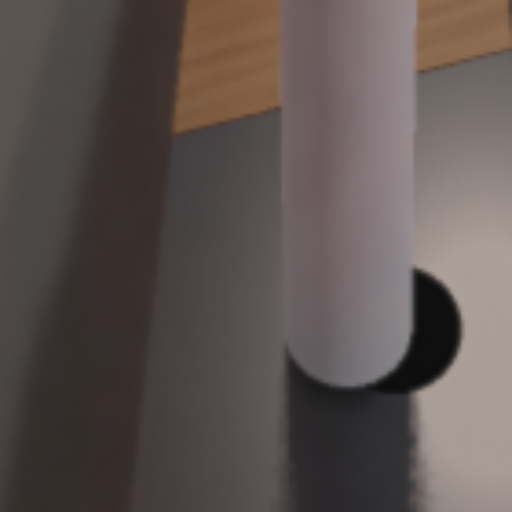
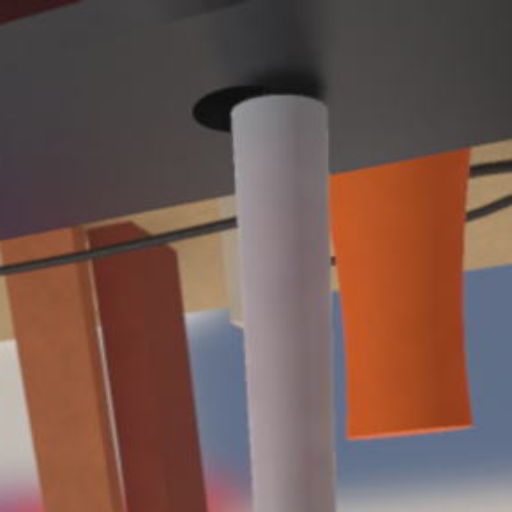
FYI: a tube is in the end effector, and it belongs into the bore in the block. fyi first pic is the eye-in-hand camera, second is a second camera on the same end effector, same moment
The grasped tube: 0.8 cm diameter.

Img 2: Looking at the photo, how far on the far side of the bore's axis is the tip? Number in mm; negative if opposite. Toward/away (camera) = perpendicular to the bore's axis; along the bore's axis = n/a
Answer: -0.2

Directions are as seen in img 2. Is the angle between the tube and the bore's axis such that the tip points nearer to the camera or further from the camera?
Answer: Nearer

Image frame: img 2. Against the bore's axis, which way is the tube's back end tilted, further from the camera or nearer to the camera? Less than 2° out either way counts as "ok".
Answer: Further

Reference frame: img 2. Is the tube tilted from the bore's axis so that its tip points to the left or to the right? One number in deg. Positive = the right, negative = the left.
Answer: 3

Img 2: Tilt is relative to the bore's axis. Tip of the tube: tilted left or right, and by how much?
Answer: Right by 3°
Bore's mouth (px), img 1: x=397, y=327
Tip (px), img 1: x=347, y=326
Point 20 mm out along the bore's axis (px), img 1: x=382, y=101
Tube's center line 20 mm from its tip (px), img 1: x=347, y=71
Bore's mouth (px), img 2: x=241, y=110
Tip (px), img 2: x=279, y=112
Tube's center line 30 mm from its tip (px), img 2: x=294, y=480
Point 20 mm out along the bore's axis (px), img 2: x=266, y=363
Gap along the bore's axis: 0.5 mm
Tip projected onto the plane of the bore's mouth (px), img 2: x=278, y=105
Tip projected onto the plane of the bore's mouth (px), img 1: x=348, y=332
